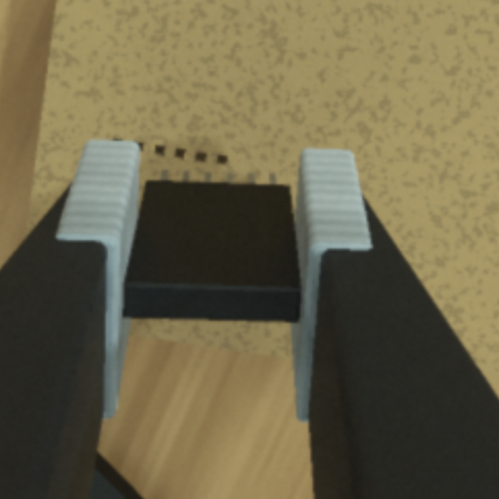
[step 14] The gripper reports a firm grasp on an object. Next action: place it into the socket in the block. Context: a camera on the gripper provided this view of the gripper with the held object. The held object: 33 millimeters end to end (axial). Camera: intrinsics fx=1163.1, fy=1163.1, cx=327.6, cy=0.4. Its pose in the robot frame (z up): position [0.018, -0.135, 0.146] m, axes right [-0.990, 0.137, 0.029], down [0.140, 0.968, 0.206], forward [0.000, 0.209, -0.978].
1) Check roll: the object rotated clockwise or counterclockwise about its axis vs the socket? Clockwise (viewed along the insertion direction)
Counterclockwise
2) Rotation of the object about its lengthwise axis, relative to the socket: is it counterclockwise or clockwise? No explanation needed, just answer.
Counterclockwise
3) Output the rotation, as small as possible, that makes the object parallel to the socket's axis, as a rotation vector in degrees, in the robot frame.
[1, 2, 0]
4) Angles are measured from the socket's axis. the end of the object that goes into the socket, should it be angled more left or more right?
right
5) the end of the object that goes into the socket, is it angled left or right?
left
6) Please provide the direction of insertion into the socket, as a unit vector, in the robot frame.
[0.00, 0.00, -1.00]
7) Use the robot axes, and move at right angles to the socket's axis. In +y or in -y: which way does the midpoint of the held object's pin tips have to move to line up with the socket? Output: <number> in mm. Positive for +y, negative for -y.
-3
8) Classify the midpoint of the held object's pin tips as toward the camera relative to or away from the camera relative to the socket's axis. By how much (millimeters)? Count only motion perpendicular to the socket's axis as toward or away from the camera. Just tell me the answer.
0 mm
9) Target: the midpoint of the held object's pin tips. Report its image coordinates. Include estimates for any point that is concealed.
[218, 175]
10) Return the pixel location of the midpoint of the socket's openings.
[169, 152]
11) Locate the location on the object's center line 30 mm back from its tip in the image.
[213, 290]
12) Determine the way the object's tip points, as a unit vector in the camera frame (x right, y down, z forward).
[-0.07, -0.21, 0.97]
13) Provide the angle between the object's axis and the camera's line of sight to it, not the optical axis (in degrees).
21°
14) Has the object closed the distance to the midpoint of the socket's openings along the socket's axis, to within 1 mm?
No
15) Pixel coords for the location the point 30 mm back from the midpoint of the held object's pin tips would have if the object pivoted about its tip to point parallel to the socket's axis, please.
[198, 288]
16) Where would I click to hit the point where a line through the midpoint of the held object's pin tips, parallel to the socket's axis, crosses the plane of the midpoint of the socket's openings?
[220, 166]
